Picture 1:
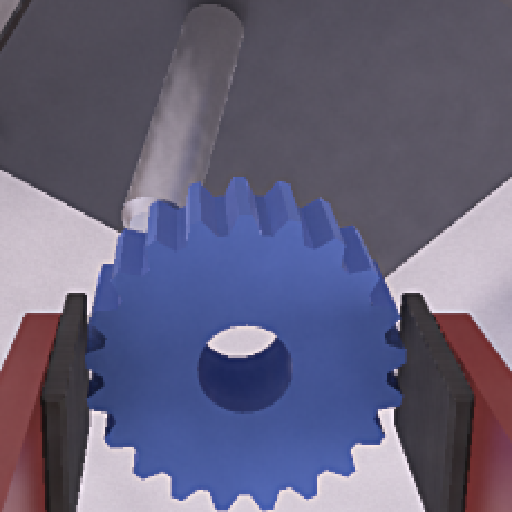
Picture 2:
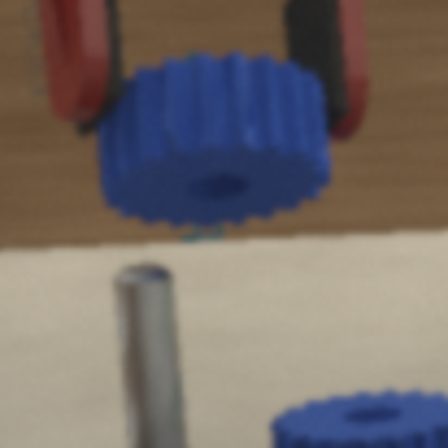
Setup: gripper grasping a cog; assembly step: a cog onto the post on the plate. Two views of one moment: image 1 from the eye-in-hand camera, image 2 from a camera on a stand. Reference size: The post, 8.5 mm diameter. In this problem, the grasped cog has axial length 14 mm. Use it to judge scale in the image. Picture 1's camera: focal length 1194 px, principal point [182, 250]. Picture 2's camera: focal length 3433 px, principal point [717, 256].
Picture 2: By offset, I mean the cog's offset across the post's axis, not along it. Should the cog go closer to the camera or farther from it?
Closer
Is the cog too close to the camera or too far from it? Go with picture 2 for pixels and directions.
Too far
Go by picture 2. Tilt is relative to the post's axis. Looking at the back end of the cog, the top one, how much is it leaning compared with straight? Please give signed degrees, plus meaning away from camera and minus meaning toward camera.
+32°
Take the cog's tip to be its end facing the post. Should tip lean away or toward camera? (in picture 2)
away
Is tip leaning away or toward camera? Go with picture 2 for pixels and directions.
toward
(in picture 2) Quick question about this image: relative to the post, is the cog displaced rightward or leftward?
It's displaced rightward.
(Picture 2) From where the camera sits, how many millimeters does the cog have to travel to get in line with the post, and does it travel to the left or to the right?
11.5 mm, to the left
